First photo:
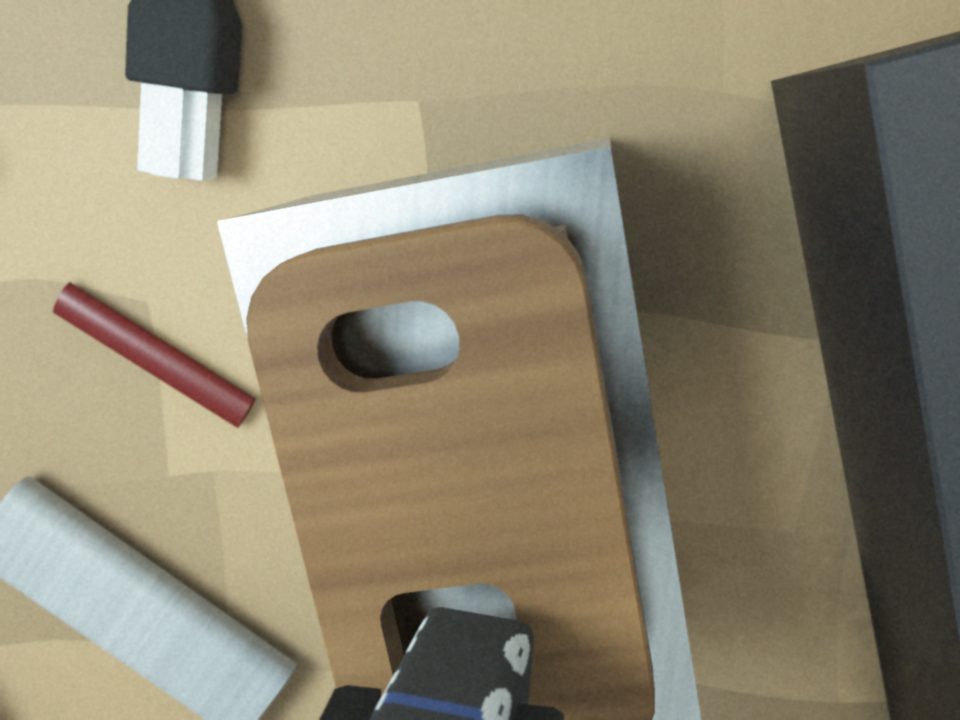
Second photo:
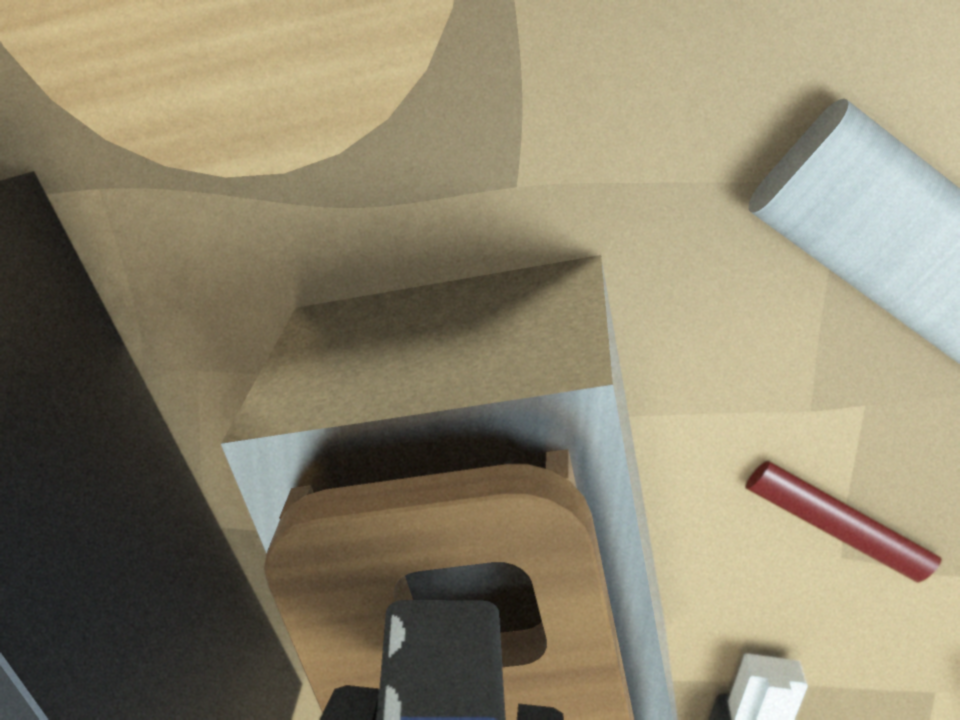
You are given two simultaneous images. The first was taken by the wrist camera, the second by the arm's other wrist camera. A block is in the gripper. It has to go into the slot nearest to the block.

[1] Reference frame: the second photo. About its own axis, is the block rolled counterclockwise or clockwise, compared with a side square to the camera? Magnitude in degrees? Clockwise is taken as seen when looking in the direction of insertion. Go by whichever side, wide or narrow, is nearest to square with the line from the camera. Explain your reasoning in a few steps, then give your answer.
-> Across its tip, its midline runs from (385, 642) to (497, 643)
Square to the camera, that would run from (385, 642) to (497, 642)
So it's rolled about 1° clockwise
Answer: clockwise, 1 deg

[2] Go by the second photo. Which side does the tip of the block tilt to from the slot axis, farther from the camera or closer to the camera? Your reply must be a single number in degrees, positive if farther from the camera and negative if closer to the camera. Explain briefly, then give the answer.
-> If it were straight, the block would be seen about 46° from end-on
It's seen about 44° from end-on
Its tail end leans 46 - 44 = 2° closer to the camera, so its tip points farther from the camera
Answer: 2

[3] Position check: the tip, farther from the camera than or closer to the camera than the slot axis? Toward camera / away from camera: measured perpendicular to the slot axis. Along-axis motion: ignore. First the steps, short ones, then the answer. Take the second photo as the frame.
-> The second photo: tip at (441, 642), slot at (471, 619)
The first photo: tip at (477, 662), slot at (454, 650)
Let g be the gap along the axis, d the offset away from the second photo's camera, and s the offset to the right in the second photo
s ≈ -3.5 mm
In the second photo it looks 3.3 mm out along the axis: 0.7 g + 0.71 d + 0.01 s = 3.3
In the first photo it looks 0.6 mm out along the axis: 0.54 g - 0.84 d + 0.1 s = 0.6
Solving: g = 3.6 mm, d = 1.2 mm
Answer: farther

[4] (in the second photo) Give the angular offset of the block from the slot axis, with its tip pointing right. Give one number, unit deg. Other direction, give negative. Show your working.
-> Tip at (441, 642)
10 mm back along its center line: (441, 702)
If it were straight, that would be at (432, 703)
The difference has a component of 8.1 px right
At about 8.2 px/mm, that's 8.1 / 8.2 = 1.0 mm
Its tail end leans asin(1.0 / 10) = 6° that way, so its tip points left
Answer: -6

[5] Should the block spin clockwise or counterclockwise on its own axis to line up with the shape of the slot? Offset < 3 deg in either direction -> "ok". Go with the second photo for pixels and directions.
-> counterclockwise

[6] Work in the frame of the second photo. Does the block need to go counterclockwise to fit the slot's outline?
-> Yes

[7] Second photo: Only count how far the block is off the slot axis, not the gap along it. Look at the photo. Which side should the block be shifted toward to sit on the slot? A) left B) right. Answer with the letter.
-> B
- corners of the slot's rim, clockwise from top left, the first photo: (373, 596), (508, 580), (533, 704), (402, 716)
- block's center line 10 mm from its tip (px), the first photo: (458, 708)
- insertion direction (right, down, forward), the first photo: [0.12, -0.25, 0.96]
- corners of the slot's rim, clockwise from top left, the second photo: (385, 575), (526, 557), (552, 662), (420, 676)
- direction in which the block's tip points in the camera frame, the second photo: [-0.04, -0.46, 0.89]
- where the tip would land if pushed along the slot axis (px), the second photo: (444, 622)
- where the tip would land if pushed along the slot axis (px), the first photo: (480, 647)

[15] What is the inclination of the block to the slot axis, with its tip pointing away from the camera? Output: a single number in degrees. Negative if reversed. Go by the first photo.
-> -3

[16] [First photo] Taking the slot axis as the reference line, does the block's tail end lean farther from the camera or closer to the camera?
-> farther

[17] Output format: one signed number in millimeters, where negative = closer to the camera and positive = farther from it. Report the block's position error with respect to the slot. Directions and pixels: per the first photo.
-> -1.5

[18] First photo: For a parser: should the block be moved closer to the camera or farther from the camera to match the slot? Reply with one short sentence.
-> It should be moved farther from the camera.

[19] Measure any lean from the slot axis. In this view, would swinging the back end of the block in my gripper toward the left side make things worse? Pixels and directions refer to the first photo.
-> Yes
